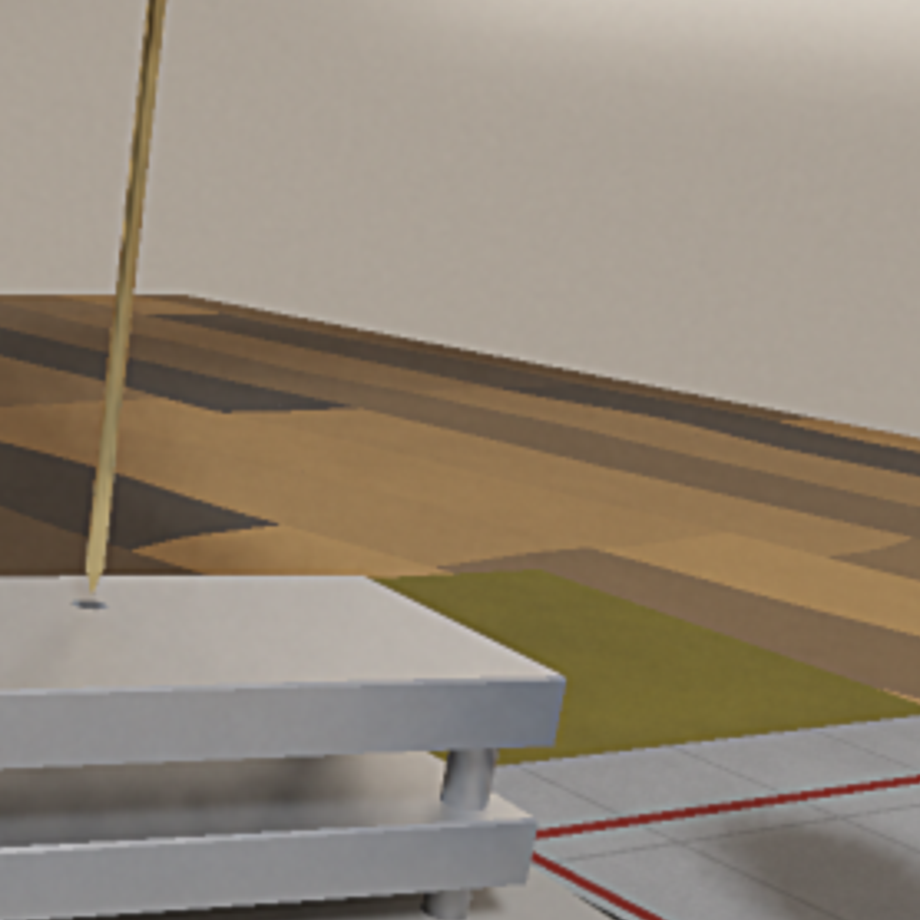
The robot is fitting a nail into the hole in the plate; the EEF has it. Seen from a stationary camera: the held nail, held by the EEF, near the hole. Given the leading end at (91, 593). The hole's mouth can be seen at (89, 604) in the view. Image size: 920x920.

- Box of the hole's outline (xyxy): [71, 599, 108, 609]
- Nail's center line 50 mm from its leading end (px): (146, 90)
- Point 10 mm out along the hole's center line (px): (100, 511)
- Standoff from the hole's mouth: 1.3 mm
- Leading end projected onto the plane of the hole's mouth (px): (90, 605)
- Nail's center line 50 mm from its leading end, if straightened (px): (147, 90)
